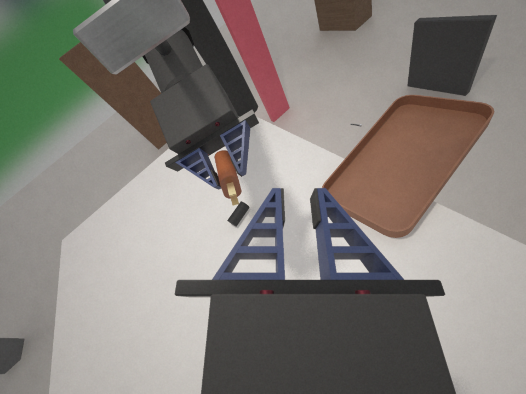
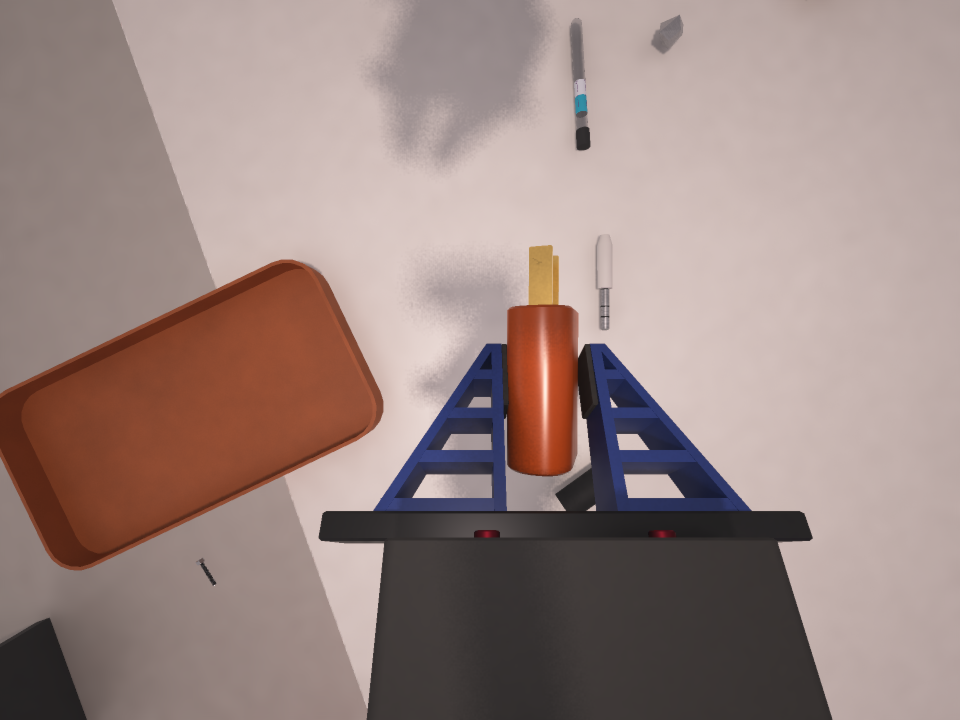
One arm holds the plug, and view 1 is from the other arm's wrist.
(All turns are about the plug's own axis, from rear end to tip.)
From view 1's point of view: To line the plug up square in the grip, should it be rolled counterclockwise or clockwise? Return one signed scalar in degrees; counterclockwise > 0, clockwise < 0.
19
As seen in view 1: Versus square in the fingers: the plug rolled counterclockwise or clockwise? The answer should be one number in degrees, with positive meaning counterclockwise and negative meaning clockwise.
-19
